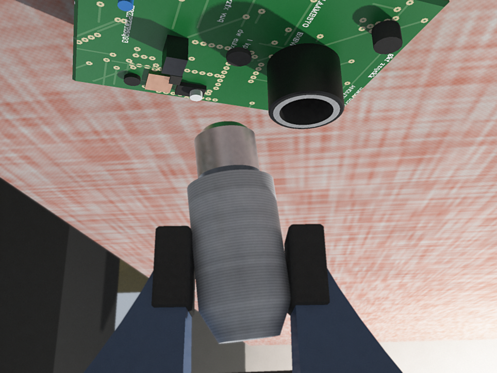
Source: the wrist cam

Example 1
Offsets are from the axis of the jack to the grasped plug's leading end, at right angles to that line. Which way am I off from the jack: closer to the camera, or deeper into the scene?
Closer to the camera.
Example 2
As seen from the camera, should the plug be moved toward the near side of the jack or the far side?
far
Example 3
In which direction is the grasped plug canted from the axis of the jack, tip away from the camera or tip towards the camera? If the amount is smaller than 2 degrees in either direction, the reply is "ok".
towards
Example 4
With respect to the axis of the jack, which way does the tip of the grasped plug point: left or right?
left
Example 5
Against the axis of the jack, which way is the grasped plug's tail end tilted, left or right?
right
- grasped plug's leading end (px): (223, 130)
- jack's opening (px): (306, 112)
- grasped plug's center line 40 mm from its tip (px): (244, 299)
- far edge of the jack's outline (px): (304, 124)
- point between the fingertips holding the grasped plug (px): (240, 234)
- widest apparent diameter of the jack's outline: 54 px
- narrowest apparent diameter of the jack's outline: 26 px
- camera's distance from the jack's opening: 14.2 cm
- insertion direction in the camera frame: [-0.02, -0.93, 0.36]
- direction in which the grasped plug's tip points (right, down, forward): [-0.13, -0.94, 0.32]
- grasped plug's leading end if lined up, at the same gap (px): (309, 153)
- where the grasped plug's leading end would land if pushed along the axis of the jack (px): (223, 86)
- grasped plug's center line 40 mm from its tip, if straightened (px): (223, 299)
